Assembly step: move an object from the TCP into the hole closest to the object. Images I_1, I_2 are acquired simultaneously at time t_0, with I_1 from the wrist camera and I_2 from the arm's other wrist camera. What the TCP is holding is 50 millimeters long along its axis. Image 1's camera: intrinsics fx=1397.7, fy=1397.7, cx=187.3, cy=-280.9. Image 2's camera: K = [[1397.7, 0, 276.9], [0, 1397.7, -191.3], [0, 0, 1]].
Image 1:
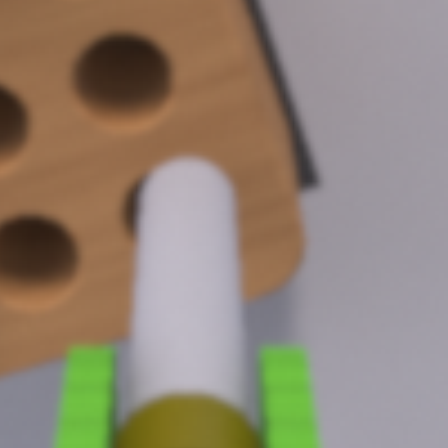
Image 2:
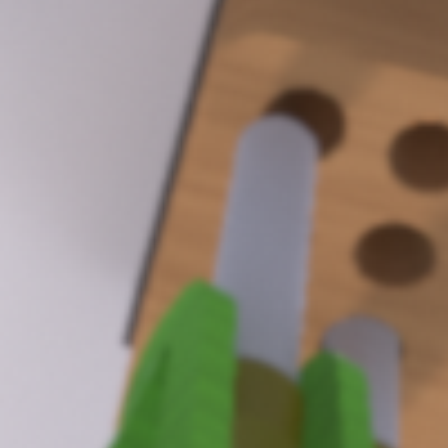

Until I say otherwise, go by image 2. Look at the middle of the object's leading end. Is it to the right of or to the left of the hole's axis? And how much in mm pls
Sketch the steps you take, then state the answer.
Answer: Tip at (277, 146), hole at (304, 125)
Gap along the axis ≈ 2.2 mm
Pushed straight in, it lands at (279, 136)
Its miss has a component of 23.8 px to the left
Scale that way ≈ 7.76 px/mm
Offset = 23.8 / 7.76 = 3.1 mm
Final answer: 3.1 mm left

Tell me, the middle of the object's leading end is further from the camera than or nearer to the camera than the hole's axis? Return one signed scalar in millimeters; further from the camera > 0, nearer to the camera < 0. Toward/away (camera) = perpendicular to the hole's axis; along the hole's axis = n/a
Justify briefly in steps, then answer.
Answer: Image 2: tip at (277, 146), hole at (304, 125)
Image 1: tip at (187, 198), hole at (172, 217)
Let g be the gap along the axis, d the offset away from image 2's camera, and s the offset to the right in image 2
s ≈ -3.1 mm
In image 2 it looks 3.0 mm out along the axis: 0.58 g + 0.82 d + 0.01 s = 3.0
In image 1 it looks -2.0 mm out along the axis: 0.47 g - 0.77 d + 0.42 s = -2.0
Solving: g = 2.1 mm, d = 2.2 mm
Final answer: 2.2
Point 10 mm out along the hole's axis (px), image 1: (171, 265)
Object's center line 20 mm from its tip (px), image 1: (187, 301)
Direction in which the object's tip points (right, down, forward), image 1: [0.00, -0.15, 0.99]
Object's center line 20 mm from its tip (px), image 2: (263, 251)
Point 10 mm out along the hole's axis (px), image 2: (299, 173)
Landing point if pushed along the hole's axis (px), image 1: (187, 188)

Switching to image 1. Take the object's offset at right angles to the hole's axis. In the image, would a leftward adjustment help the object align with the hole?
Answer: Yes
